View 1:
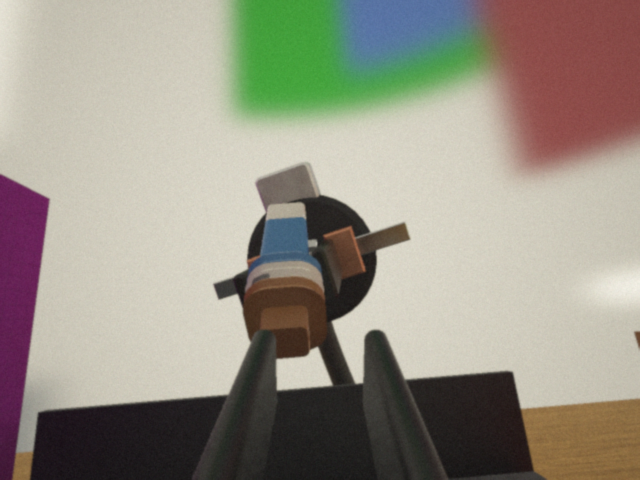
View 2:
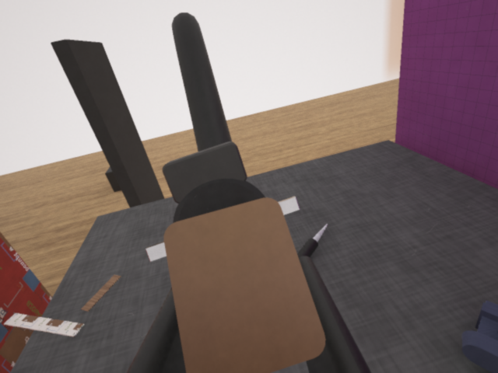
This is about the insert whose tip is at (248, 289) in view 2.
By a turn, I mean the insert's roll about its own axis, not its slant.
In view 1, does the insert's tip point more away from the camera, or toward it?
toward
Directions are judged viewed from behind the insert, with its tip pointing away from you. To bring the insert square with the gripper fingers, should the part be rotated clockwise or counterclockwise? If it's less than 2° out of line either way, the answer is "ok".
clockwise
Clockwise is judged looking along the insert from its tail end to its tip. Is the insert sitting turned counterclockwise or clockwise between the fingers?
counterclockwise
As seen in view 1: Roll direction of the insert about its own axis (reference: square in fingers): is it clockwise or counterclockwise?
clockwise
